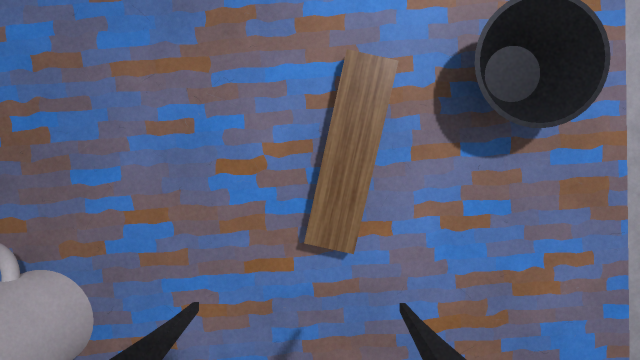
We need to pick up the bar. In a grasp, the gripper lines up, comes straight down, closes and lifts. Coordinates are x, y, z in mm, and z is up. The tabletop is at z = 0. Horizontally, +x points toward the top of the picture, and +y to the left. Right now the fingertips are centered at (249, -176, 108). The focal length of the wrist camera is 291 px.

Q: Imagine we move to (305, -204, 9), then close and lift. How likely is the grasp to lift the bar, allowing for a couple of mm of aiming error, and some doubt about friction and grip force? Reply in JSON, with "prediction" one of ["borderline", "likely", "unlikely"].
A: {"prediction": "likely"}

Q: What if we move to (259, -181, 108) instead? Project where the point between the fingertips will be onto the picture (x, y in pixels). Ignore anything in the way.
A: (310, 284)

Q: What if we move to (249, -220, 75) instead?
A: (381, 278)

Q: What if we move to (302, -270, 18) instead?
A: (434, 178)

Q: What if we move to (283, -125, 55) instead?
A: (223, 211)

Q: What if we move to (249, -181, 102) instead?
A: (309, 300)

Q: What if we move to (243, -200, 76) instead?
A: (346, 289)
